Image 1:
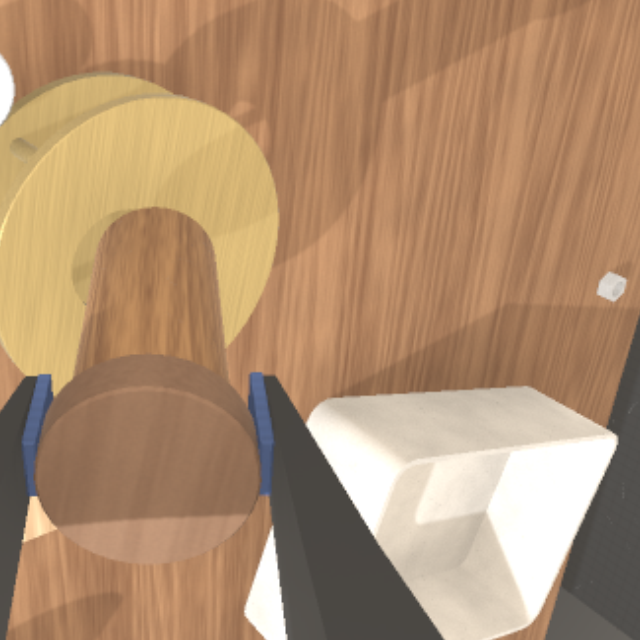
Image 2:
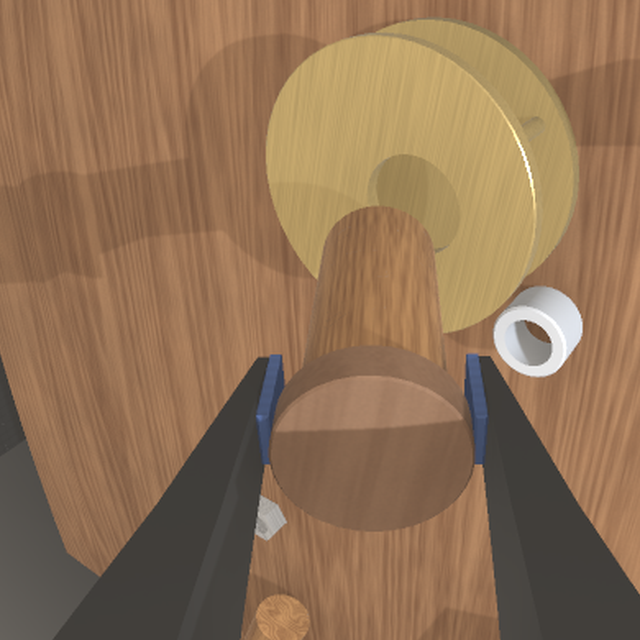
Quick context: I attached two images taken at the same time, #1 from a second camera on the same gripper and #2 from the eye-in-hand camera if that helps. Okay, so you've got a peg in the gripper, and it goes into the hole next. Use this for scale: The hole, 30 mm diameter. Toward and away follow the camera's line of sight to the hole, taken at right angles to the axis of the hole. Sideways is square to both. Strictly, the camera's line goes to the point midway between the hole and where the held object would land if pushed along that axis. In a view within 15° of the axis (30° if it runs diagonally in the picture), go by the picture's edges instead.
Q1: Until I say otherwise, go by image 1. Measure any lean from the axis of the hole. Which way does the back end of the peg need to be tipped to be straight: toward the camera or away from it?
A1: The back end needs to be tipped away from the camera.
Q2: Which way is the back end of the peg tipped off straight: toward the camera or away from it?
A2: The back end is tipped toward the camera.
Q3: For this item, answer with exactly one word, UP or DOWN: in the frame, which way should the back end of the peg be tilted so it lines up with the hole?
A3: UP
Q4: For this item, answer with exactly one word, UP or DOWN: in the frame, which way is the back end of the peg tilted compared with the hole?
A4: DOWN
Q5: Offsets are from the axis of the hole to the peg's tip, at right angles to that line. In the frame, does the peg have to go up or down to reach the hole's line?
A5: It has to go down in the frame.
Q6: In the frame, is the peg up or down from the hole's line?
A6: It's up from the line in the frame.
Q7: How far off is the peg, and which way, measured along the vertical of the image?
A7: 4.8 mm toward the top
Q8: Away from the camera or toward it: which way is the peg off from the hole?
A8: toward
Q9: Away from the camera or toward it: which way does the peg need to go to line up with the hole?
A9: away
